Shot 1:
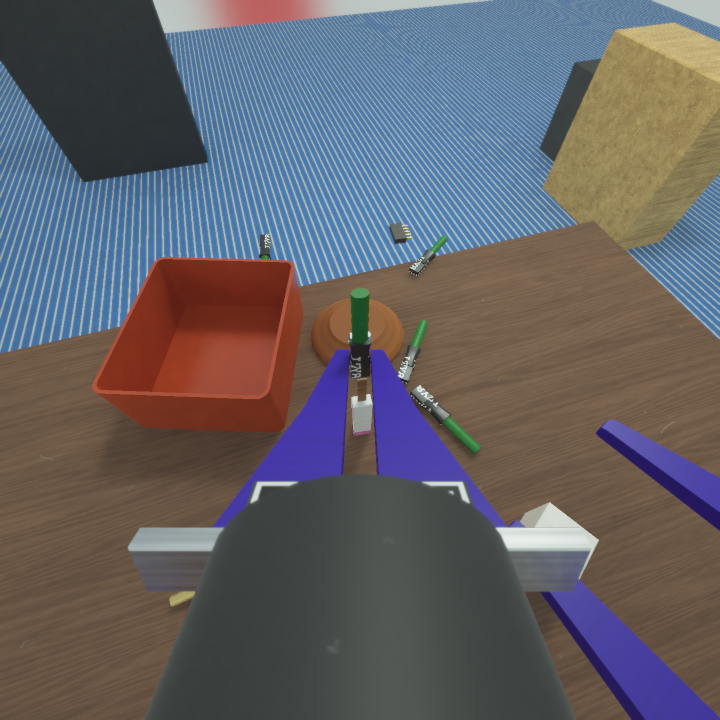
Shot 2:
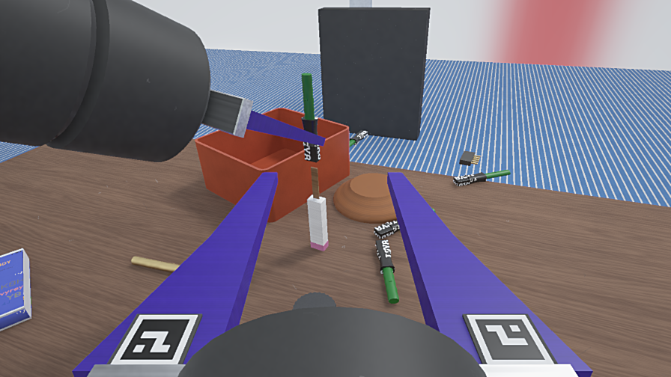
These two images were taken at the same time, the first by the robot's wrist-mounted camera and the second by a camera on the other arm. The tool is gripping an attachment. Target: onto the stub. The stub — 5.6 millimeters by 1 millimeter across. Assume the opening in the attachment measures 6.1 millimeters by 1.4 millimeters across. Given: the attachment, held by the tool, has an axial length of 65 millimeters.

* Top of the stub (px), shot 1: [362, 379]
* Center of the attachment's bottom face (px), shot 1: [360, 373]
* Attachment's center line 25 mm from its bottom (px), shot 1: [360, 348]
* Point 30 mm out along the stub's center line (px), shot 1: [362, 350]
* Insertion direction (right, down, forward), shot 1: [0.00, 0.54, 0.84]
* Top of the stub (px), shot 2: [314, 167]
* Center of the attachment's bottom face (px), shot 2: [312, 160]
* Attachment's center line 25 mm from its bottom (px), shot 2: [310, 129]
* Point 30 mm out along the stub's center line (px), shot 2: [311, 131]
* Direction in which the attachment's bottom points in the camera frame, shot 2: [0.04, 0.86, 0.51]
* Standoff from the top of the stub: 6 mm
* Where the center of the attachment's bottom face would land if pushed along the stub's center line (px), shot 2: [313, 167]
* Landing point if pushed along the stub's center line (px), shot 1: [360, 378]

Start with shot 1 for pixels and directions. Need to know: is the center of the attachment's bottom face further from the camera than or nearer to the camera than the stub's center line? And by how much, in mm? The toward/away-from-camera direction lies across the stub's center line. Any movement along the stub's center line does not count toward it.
0 mm

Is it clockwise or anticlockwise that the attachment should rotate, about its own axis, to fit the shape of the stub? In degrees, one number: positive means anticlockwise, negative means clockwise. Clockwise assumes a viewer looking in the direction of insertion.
1

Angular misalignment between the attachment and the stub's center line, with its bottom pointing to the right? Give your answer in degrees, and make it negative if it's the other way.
0

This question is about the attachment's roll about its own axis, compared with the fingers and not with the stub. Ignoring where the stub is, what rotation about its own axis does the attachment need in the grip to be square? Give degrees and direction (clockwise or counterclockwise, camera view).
10° clockwise

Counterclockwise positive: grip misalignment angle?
+10°
